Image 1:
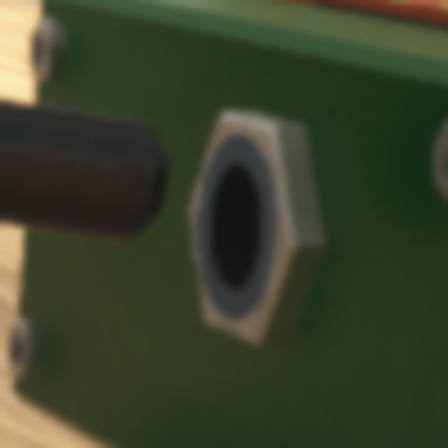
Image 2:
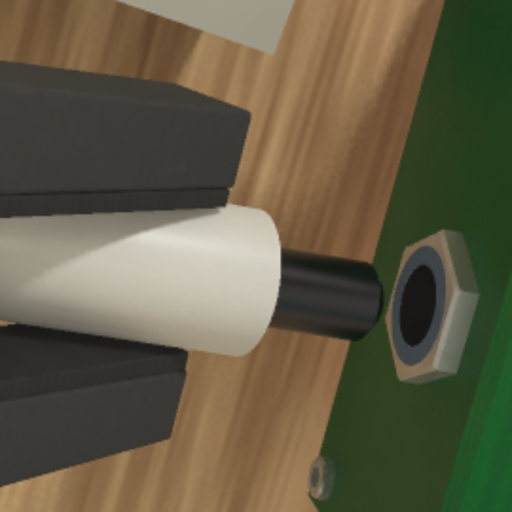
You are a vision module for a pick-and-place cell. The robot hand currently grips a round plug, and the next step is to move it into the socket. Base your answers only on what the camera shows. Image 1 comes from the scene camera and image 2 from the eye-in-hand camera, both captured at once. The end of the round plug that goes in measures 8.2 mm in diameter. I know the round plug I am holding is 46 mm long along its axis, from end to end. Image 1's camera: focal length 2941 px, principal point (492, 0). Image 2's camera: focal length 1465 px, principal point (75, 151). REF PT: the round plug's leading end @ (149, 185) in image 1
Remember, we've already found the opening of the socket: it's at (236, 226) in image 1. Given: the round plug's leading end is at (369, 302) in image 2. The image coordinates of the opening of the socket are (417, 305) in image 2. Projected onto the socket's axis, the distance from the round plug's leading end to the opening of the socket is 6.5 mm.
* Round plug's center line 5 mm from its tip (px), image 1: (80, 174)
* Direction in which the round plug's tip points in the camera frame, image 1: [0.86, 0.18, 0.47]
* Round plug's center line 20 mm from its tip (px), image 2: (191, 272)
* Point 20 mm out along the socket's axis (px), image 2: (237, 273)
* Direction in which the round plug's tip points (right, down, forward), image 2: [0.93, 0.18, 0.31]
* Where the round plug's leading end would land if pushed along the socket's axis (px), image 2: (427, 313)
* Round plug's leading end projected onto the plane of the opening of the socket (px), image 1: (238, 186)
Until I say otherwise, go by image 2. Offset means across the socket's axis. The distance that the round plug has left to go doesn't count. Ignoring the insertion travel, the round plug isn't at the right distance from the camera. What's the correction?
Move it farther from the camera.
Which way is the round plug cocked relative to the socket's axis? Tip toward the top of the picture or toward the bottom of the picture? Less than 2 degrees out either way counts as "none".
none
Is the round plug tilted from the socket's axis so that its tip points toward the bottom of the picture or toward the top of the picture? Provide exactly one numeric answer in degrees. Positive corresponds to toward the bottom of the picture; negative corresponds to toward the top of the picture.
0
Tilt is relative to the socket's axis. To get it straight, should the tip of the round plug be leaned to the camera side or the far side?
Lean it 7° to the camera side.
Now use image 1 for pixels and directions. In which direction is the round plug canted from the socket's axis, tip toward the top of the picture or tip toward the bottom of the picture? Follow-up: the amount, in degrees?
Down, 7 degrees
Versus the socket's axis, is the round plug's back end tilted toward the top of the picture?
Yes
